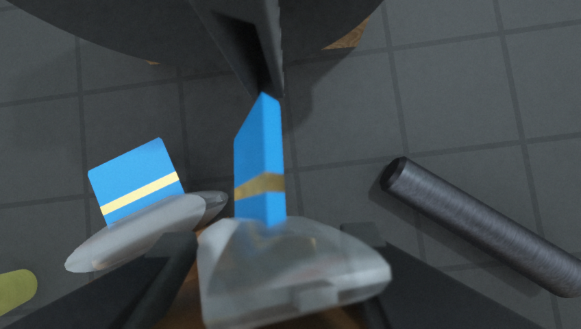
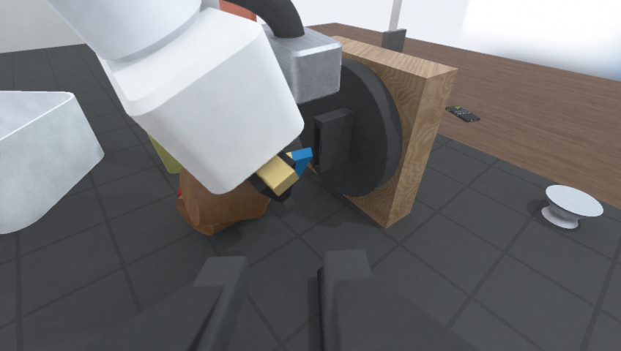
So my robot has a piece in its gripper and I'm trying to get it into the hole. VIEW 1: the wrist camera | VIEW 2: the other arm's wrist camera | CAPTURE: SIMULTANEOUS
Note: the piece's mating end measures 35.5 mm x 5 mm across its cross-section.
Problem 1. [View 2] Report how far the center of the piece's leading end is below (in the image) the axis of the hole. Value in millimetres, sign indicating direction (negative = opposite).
8.5

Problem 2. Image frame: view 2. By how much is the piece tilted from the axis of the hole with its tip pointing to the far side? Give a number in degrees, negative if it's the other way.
5

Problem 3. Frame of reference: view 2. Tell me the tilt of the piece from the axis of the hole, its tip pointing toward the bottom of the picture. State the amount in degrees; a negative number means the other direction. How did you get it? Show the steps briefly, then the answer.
Tip at (304, 164)
50 mm back along its center line: (238, 183)
If it were straight, that would be at (239, 191)
The difference has a component of 7.5 px toward the top of the picture
At about 1.61 px/mm, that's 7.5 / 1.61 = 4.7 mm
Its rear end leans asin(4.7 / 50) = 5° that way, so its tip points toward the bottom of the picture
Answer: 5

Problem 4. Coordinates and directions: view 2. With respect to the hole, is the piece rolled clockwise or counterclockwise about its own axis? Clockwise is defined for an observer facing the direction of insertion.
clockwise

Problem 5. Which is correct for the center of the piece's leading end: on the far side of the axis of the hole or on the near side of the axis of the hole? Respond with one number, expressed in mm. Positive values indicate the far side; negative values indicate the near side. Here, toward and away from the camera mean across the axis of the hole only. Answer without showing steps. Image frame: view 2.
11.9

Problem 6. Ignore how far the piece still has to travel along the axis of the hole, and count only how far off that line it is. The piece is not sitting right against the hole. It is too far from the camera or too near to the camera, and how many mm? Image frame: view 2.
Too far from the camera, by 11.9 mm.

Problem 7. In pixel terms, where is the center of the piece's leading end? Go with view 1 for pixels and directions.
(253, 121)

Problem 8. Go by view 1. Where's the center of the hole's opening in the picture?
(255, 68)

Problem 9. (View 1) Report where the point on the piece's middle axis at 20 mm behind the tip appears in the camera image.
(255, 196)

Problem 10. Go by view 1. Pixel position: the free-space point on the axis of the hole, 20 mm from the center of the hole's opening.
(260, 161)

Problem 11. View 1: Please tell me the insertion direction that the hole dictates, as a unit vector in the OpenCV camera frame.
[-0.06, -1.00, 0.07]

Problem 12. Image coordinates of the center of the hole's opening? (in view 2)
(316, 146)

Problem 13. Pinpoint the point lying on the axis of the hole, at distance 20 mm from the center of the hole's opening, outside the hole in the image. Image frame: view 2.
(292, 156)

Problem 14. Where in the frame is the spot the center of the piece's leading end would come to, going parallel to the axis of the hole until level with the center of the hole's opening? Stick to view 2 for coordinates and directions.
(312, 161)

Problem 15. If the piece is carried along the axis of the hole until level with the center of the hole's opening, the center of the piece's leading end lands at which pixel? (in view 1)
(251, 93)

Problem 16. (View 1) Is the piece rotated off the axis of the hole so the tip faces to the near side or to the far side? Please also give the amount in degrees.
far side, 7°

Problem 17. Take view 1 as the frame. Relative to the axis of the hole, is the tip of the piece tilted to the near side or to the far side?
far side

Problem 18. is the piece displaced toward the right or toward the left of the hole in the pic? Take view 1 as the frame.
toward the left

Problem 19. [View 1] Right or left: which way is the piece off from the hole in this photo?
It's off to the left.
